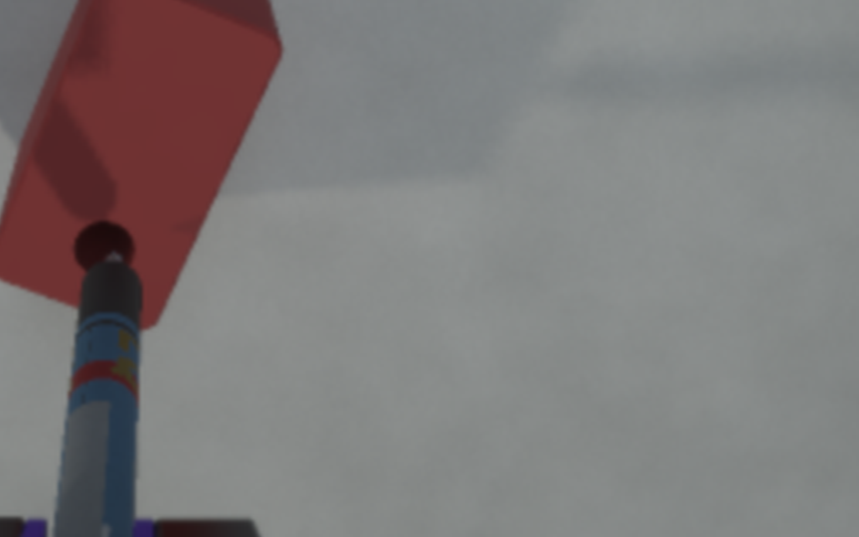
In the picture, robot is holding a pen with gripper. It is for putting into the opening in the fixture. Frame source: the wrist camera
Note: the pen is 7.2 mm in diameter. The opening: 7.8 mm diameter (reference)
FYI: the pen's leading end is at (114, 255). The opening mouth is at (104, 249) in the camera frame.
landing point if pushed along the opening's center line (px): (115, 235)
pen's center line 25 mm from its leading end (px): (107, 344)
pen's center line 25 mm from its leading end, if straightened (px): (106, 344)
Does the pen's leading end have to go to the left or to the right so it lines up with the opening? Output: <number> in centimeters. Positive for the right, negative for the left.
-0.1
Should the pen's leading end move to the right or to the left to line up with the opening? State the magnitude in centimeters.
0.1 cm left
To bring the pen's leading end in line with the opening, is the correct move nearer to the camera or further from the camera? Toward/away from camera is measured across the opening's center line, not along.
further
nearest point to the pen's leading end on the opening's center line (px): (102, 270)
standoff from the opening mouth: 0.7 cm
